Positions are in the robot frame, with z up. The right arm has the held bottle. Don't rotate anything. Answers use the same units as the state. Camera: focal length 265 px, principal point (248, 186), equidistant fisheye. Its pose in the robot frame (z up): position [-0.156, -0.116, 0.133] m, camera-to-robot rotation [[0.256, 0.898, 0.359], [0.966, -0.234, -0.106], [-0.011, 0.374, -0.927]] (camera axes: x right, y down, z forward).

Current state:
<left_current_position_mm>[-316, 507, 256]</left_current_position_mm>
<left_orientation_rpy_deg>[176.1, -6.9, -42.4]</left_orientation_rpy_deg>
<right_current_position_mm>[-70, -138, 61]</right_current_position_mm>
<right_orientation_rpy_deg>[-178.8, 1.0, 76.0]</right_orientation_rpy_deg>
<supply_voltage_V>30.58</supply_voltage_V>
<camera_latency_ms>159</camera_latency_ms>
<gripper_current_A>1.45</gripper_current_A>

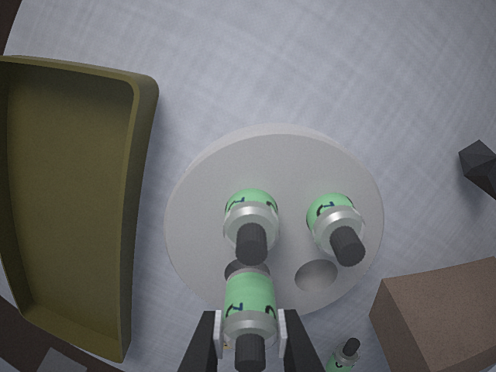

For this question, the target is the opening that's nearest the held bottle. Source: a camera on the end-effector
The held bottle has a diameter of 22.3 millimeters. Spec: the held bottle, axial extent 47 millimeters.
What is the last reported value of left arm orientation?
[176.1, -6.9, -42.4]
